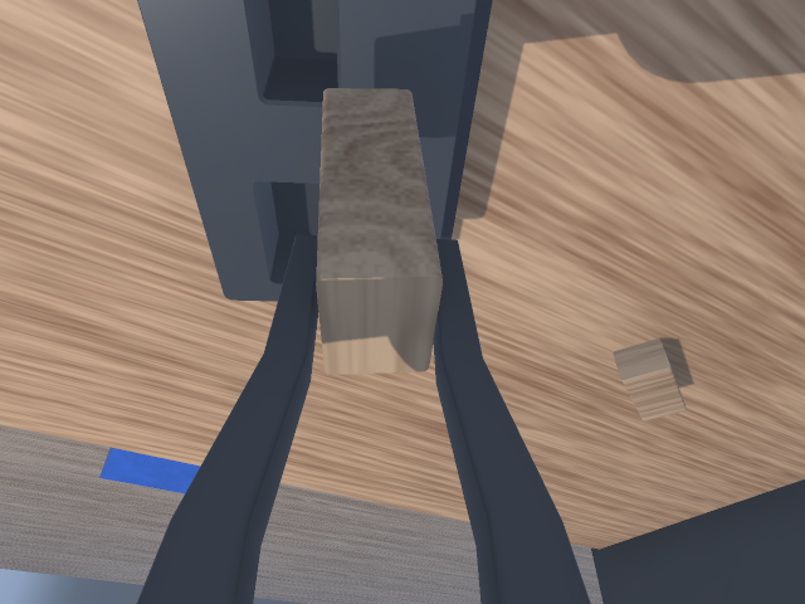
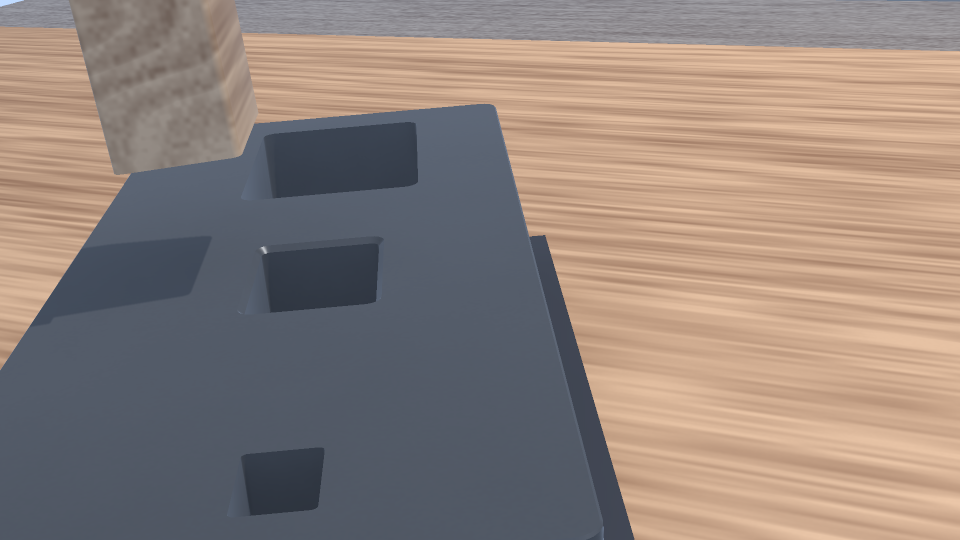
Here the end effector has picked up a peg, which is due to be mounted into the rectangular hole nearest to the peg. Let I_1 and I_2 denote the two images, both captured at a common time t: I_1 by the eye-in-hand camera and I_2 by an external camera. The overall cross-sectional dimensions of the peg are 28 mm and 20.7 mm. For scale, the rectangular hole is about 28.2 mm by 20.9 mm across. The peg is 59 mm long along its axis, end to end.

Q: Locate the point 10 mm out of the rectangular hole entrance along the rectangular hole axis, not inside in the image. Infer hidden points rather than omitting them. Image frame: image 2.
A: (307, 216)

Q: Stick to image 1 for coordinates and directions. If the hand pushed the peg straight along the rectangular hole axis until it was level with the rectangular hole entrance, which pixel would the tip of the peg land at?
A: (369, 96)

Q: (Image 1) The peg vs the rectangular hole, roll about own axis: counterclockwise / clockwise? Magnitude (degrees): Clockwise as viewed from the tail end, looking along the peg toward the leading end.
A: 0°

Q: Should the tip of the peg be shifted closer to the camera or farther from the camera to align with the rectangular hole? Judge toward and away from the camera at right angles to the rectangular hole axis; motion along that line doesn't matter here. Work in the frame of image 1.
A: Closer

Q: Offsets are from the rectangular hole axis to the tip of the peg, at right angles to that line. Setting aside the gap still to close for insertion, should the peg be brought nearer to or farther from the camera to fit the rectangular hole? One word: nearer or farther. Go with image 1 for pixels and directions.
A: nearer

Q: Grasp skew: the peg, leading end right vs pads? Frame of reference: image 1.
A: No

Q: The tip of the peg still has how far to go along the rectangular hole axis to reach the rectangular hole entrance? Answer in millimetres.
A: 21 mm

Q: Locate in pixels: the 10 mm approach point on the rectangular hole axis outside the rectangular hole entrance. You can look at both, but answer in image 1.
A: (291, 71)

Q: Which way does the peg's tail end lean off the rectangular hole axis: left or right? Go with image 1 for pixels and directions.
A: Right

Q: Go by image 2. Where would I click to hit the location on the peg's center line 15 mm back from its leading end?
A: (169, 54)

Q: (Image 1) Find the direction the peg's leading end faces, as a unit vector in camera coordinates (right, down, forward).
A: [-0.07, -0.76, 0.64]

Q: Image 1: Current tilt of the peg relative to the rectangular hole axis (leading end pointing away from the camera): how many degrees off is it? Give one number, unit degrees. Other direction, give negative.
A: 1

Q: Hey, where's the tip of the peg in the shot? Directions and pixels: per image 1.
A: (367, 141)

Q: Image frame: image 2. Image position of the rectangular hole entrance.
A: (314, 272)

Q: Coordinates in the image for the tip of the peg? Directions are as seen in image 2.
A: (190, 141)

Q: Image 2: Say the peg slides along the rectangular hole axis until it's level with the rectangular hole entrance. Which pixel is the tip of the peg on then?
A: (210, 258)

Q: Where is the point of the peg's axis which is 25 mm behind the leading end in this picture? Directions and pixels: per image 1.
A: (371, 206)

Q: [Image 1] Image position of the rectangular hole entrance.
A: (296, 52)
